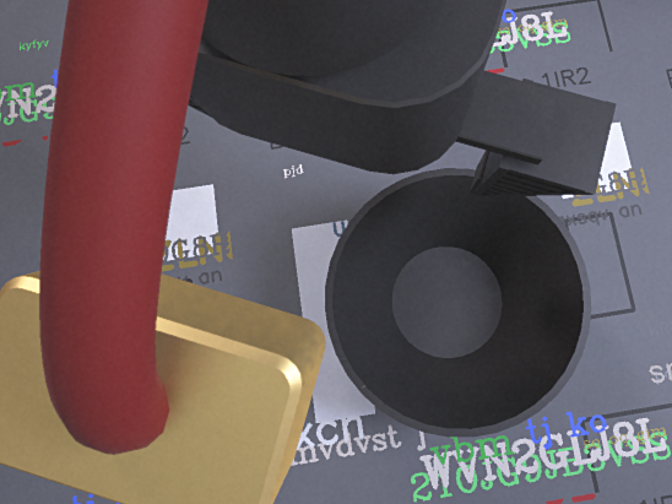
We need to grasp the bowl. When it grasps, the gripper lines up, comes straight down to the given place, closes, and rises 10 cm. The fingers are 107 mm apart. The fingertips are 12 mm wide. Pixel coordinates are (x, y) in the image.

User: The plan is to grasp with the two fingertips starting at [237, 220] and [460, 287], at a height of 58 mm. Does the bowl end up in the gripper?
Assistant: No.
